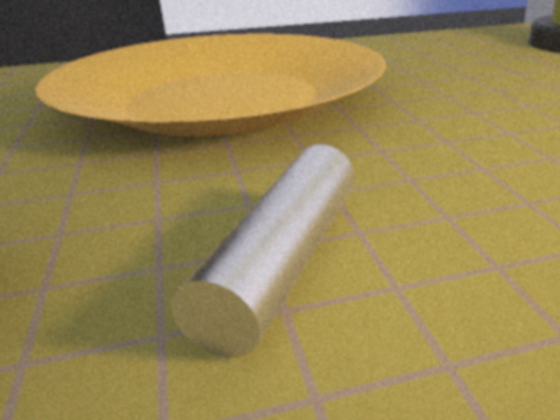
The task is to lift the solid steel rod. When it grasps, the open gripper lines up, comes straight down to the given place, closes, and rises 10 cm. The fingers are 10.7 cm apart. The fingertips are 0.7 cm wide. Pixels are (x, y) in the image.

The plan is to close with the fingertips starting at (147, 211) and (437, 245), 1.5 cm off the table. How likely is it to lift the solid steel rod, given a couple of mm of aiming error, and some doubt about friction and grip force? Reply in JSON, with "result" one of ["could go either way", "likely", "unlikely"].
{"result": "could go either way"}
